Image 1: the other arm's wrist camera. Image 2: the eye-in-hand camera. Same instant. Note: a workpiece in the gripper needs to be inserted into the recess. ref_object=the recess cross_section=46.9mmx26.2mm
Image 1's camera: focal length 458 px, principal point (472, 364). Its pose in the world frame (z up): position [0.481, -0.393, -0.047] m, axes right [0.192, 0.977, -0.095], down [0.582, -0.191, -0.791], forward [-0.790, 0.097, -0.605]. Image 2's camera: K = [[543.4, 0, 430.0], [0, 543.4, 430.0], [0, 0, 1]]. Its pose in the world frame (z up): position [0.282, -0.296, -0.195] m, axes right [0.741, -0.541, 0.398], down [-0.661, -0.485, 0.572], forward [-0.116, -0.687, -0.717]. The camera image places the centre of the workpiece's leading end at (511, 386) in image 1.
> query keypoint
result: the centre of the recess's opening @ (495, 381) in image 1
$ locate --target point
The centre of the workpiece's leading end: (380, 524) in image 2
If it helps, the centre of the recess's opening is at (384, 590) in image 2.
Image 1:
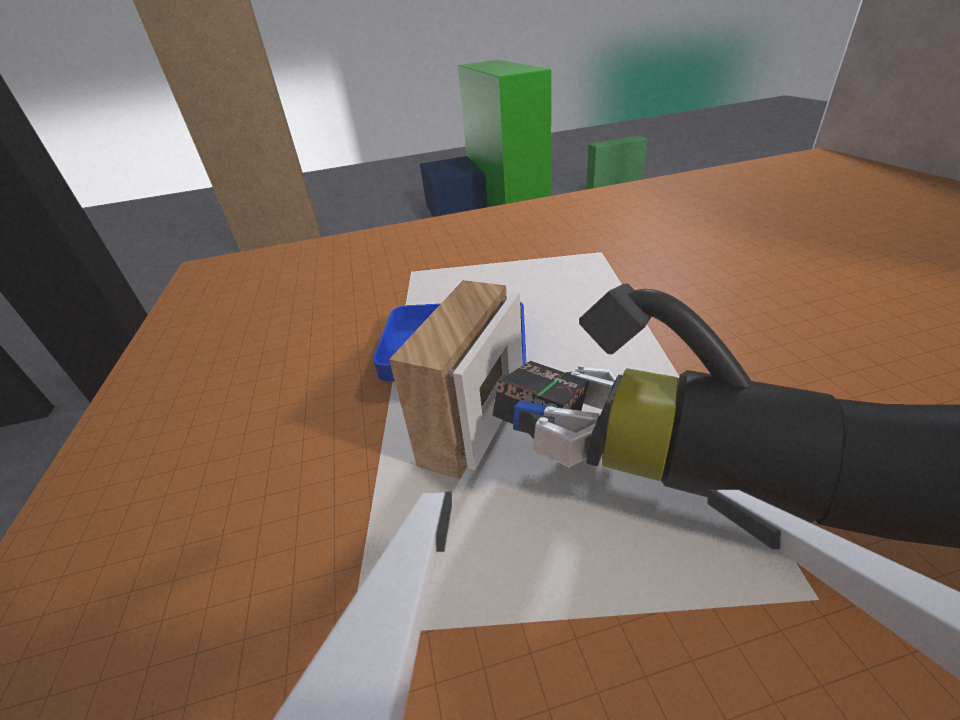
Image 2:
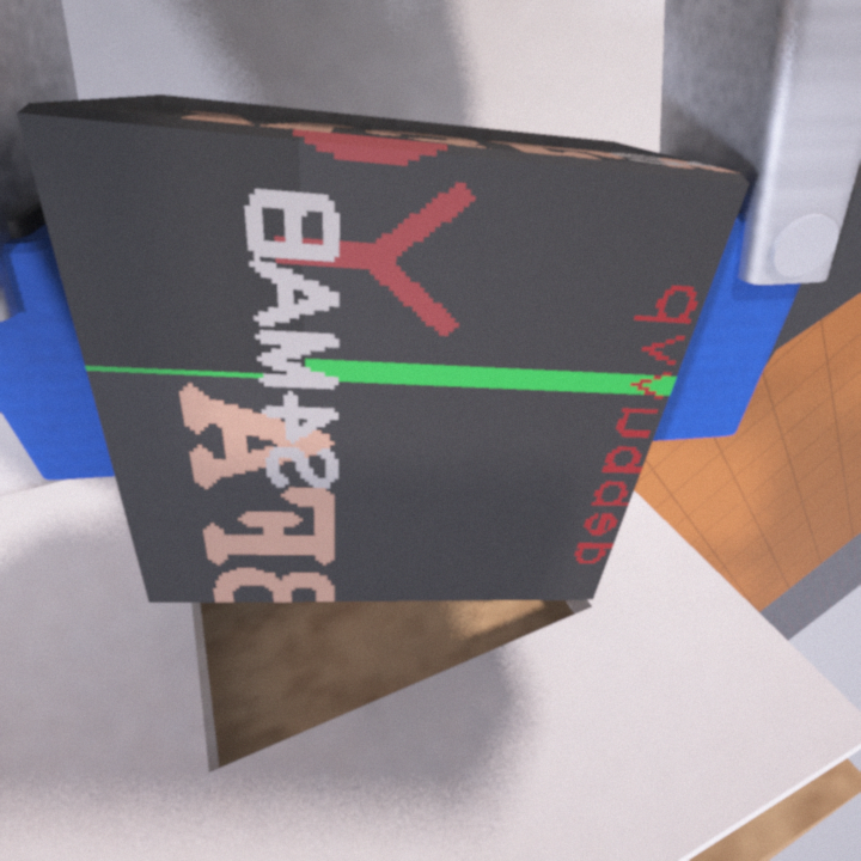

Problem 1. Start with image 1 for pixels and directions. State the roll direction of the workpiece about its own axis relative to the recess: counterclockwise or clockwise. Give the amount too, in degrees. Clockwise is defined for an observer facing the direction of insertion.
Clockwise, 19 degrees
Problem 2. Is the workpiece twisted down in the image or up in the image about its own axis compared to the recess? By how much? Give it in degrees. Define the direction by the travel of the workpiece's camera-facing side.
Up, 19 degrees
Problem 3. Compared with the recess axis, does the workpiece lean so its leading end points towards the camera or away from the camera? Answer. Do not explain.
Away
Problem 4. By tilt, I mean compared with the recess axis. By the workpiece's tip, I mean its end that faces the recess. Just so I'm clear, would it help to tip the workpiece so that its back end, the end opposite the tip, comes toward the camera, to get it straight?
No
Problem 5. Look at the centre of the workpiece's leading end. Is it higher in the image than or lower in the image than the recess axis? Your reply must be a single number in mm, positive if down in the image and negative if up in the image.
1.3
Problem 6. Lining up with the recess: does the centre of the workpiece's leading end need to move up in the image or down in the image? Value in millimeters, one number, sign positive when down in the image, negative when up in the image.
-1.3
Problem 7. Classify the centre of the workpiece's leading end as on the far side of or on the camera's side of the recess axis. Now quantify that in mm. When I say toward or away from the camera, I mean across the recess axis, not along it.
Far side, 0.2 mm
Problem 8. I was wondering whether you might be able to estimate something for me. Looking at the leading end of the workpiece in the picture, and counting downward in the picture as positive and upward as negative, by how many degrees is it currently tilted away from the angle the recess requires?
-8°
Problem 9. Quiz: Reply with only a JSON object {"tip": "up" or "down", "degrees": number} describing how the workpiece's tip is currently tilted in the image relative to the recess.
{"tip": "up", "degrees": 8}
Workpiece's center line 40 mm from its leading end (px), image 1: (570, 408)
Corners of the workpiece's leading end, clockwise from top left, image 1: (498, 380), (529, 361), (523, 391), (492, 414)
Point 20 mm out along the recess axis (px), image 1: (524, 387)
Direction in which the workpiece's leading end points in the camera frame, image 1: [-0.84, -0.31, 0.44]
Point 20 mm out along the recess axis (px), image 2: (371, 480)
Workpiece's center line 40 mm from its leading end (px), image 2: (403, 152)
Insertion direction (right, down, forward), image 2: [0.01, 0.78, 0.63]
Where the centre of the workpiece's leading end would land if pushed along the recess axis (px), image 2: (386, 581)
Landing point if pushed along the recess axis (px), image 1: (495, 383)
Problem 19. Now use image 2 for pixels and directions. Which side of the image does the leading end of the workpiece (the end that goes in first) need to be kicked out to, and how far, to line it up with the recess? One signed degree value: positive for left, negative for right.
-7°
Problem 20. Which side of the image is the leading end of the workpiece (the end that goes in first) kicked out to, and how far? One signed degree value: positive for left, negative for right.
7°
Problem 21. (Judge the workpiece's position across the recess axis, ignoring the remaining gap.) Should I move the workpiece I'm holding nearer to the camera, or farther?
I should move it nearer.
